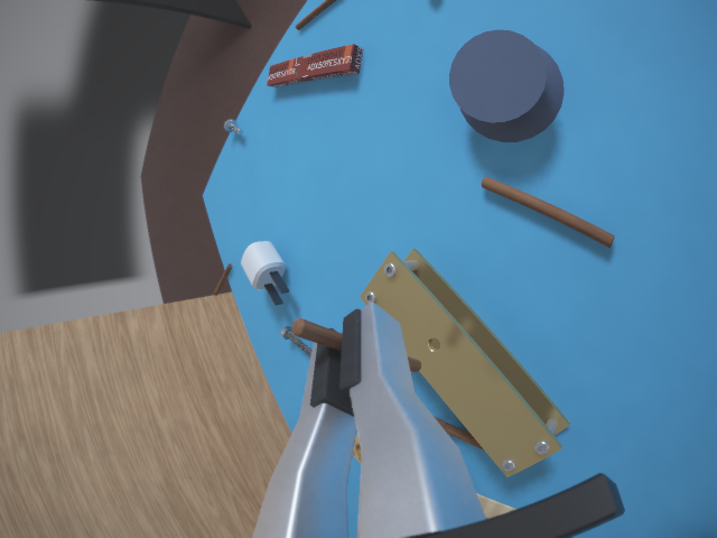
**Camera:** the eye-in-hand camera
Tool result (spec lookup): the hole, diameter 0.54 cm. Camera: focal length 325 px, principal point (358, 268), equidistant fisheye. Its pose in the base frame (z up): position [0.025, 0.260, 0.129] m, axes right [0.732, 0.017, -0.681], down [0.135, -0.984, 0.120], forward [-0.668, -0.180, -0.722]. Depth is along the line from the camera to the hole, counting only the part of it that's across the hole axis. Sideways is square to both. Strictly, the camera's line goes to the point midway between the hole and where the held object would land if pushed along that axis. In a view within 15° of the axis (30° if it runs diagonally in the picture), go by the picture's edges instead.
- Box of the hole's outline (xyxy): [428, 338, 439, 351]
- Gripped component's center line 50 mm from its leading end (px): (315, 333)
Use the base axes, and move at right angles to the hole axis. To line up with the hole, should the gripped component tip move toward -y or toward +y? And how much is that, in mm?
+y, 4.0 mm
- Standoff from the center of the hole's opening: 13.8 mm
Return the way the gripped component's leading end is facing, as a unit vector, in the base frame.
[0.12, -0.48, -0.87]
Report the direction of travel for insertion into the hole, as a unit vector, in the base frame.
[0.00, 0.00, -1.00]
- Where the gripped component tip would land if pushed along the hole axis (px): (435, 354)
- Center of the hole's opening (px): (434, 345)
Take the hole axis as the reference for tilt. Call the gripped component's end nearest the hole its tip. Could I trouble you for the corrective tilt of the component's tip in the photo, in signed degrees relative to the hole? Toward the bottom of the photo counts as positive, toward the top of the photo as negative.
-26°
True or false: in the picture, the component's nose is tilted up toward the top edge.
False
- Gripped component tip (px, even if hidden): (416, 366)
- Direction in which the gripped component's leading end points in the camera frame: [0.67, 0.39, 0.63]
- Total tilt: 30°
